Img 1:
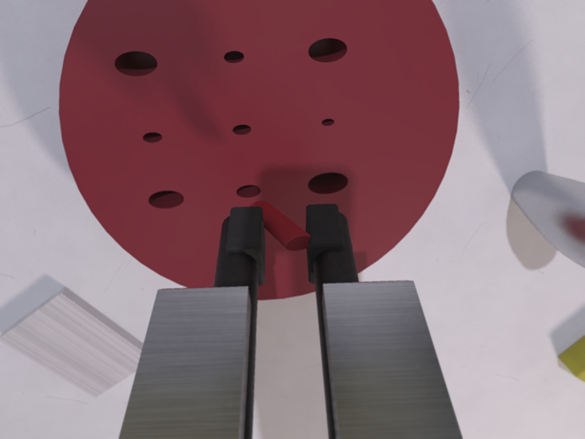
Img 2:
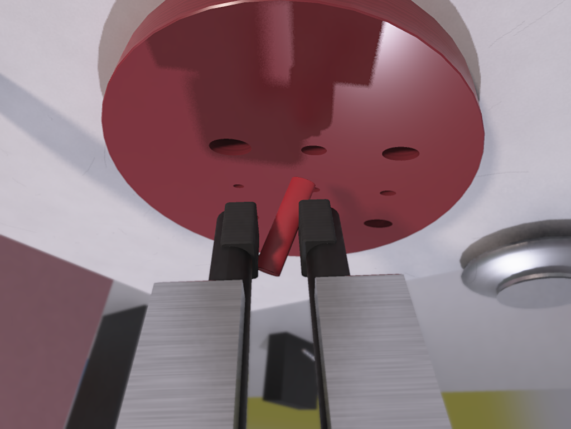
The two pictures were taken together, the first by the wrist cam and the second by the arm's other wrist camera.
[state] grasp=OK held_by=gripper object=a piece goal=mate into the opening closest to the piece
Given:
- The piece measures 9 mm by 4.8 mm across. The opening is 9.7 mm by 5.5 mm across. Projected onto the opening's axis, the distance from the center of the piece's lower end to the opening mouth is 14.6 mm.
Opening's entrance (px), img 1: [248, 191]
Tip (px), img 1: [258, 207]
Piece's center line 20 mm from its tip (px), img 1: [279, 225]
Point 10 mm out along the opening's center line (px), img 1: [249, 202]
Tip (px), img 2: [303, 181]
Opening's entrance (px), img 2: [313, 150]
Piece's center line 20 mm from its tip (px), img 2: [283, 230]
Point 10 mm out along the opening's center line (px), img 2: [312, 171]
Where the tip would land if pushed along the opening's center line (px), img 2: [306, 150]
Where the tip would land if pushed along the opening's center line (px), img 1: [256, 190]
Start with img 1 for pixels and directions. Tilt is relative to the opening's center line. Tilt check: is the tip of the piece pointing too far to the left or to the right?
left
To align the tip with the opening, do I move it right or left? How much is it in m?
0.0030 m left
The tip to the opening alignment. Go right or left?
Left
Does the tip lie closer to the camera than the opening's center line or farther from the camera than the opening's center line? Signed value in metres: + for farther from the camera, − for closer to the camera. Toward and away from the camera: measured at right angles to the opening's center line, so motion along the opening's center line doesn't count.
-0.0001
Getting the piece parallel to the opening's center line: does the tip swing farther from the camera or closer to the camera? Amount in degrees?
7 deg closer
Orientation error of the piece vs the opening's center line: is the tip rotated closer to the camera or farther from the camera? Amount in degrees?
7 deg farther
